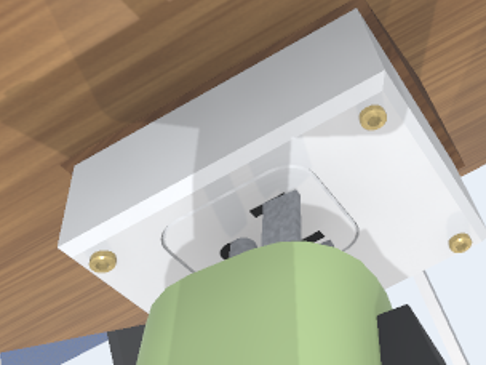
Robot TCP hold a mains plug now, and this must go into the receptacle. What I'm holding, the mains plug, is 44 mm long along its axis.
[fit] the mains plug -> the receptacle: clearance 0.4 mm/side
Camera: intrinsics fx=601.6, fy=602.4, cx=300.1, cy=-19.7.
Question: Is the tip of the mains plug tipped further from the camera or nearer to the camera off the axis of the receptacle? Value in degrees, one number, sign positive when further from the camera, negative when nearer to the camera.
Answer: 7
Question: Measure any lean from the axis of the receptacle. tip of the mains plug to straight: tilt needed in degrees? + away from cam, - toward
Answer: -7°
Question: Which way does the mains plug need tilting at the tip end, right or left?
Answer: Left
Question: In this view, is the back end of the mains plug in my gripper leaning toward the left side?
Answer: Yes
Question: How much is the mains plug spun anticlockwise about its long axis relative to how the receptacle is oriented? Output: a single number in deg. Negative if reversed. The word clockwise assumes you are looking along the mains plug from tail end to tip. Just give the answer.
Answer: -2
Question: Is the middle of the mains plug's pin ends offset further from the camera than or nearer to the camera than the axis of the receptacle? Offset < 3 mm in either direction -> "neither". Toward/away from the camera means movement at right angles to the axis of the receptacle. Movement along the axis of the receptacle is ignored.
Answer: neither
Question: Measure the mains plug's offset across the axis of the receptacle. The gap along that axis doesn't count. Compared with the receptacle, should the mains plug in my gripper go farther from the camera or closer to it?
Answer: It should go farther from the camera.
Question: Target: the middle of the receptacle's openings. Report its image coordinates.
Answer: (263, 237)
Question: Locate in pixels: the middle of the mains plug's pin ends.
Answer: (273, 233)
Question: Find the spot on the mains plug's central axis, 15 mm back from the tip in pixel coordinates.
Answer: (270, 310)
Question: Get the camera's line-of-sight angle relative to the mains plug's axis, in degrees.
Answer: 46 degrees
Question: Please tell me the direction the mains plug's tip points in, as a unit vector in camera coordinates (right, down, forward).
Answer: [-0.02, -0.39, 0.92]
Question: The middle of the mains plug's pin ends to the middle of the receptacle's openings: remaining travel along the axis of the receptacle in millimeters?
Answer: 1.1 mm
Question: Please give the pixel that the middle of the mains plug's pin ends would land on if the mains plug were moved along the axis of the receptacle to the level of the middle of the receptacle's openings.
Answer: (272, 228)
